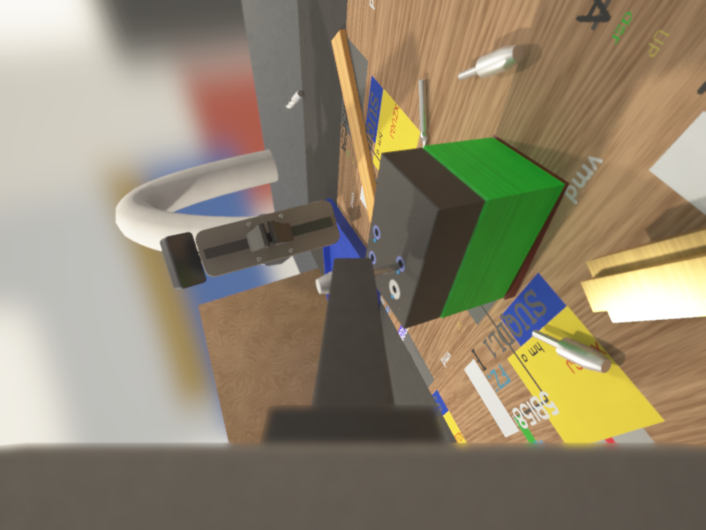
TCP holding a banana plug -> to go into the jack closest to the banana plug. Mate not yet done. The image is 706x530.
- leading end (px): (398, 266)
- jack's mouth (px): (400, 263)
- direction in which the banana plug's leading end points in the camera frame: [0.92, -0.22, 0.32]
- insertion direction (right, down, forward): [0.91, -0.22, 0.35]
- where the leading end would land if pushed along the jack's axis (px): (401, 265)
